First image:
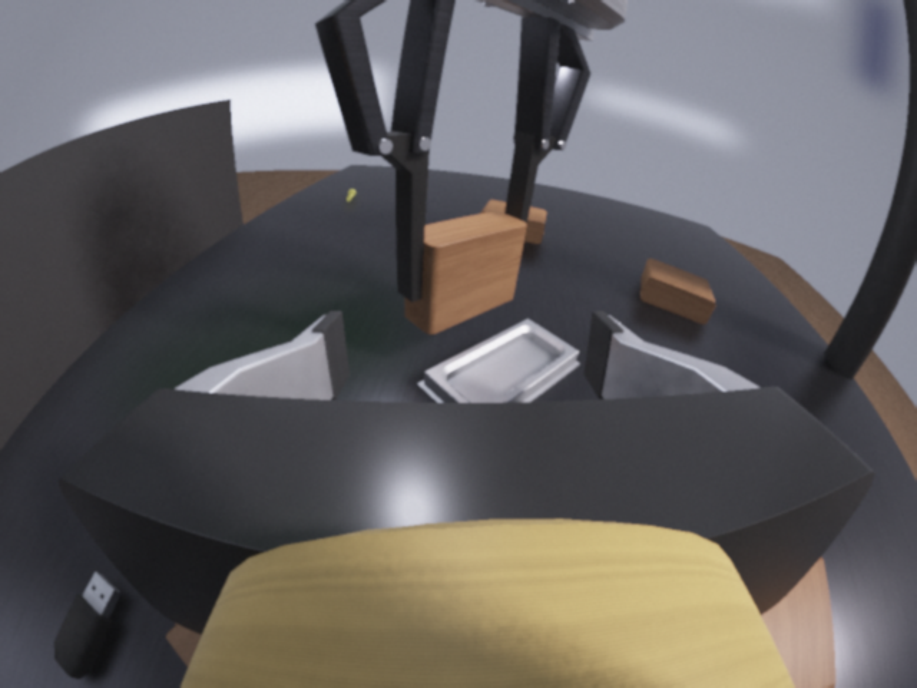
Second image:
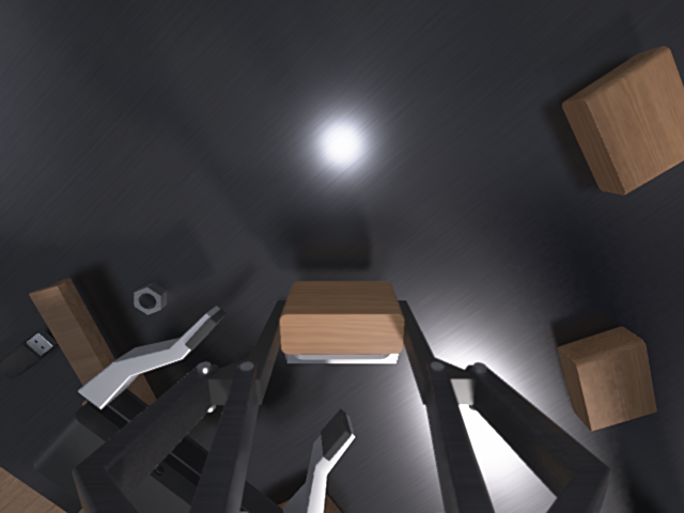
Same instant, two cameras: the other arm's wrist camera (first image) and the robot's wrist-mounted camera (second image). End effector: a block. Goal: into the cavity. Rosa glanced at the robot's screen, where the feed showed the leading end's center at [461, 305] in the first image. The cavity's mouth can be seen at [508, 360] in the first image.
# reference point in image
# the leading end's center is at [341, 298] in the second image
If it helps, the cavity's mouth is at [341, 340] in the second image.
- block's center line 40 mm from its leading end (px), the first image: [470, 229]
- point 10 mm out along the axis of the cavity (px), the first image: [512, 343]
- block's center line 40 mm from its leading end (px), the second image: [341, 333]
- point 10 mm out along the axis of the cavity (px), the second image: [341, 348]
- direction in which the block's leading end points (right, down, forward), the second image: [0.00, -0.30, 0.95]
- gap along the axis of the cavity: 0.012 m
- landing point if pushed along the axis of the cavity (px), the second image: [341, 290]
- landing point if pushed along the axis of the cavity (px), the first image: [459, 325]

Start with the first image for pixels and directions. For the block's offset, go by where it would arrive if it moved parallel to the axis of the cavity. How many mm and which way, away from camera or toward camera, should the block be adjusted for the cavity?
22 mm toward the camera.

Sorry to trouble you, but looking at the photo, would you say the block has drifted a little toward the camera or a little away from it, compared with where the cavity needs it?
away

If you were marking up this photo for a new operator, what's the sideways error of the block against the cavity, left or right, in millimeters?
Left, 26 mm

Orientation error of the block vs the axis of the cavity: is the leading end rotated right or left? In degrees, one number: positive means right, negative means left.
0

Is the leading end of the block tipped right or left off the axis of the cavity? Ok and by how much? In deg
0°

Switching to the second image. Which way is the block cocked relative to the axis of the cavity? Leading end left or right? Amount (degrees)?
0°
